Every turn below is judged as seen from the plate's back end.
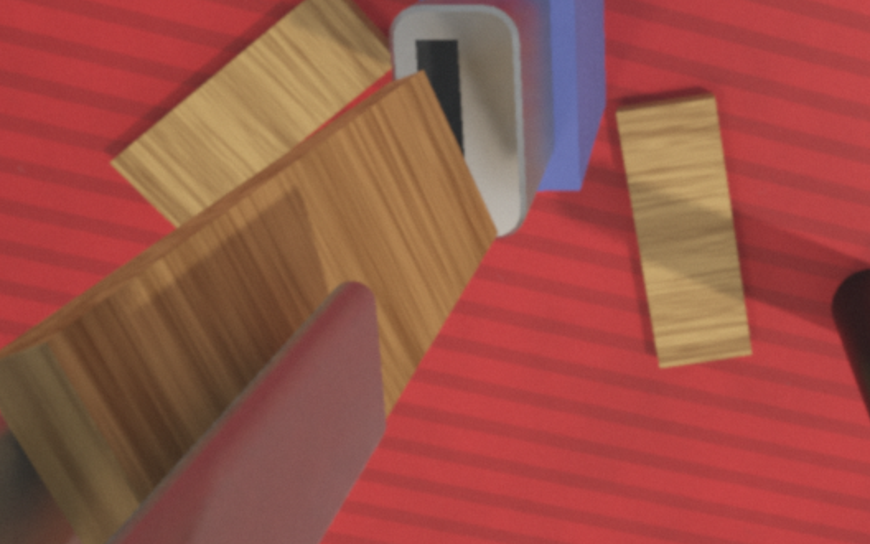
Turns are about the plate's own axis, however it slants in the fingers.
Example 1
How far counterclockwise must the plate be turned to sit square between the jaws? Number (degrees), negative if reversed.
-21
